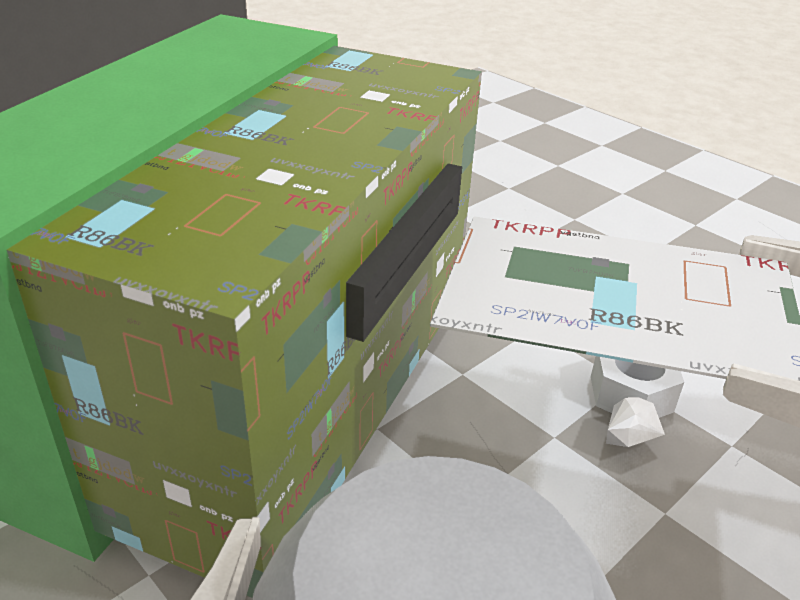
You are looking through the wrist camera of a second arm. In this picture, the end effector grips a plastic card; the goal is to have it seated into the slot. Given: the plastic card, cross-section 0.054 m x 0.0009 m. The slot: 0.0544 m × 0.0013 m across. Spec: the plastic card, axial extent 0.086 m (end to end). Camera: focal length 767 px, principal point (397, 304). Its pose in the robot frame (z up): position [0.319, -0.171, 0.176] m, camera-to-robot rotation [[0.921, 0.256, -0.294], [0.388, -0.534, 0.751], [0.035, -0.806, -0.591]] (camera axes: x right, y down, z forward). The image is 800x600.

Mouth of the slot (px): (418, 245)
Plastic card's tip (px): (453, 265)
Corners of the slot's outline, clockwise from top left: (450, 200), (450, 204), (378, 298), (378, 294)
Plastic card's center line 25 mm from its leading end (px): (548, 280)
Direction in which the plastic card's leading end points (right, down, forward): [-0.96, -0.17, 0.21]
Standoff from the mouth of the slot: 10.5 mm
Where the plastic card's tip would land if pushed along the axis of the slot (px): (417, 256)
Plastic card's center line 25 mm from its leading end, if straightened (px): (545, 289)
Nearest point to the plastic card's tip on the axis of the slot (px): (454, 254)
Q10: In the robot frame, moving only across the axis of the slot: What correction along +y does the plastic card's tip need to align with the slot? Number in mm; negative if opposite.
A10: +0.1
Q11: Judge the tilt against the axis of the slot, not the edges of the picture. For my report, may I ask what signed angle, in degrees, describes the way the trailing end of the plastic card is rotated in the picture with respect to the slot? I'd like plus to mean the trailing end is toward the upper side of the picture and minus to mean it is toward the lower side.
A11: +5°
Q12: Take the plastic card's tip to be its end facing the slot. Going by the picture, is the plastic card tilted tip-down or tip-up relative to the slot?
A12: tip-down
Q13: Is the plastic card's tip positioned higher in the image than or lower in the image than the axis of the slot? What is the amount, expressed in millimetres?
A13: 3.0 mm lower
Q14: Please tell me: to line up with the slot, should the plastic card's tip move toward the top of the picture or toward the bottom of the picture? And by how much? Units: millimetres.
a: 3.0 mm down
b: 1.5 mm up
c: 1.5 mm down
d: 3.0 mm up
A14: d
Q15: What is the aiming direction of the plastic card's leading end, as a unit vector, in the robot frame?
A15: [-0.99, -0.12, -0.02]
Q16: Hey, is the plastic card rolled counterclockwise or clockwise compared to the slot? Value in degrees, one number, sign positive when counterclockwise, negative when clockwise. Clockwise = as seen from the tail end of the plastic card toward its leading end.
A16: 0
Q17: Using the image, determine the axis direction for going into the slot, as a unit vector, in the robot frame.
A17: [-1.00, 0.00, 0.00]
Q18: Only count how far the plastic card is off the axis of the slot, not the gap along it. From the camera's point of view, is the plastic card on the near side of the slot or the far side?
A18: The far side.
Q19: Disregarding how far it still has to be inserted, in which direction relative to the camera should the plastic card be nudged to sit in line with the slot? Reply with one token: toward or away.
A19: toward
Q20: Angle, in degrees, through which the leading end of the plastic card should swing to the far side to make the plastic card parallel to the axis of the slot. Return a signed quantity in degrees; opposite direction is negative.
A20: +5
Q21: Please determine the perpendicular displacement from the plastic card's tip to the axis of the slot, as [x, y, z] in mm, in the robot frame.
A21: [0.0, 0.1, 3.5]
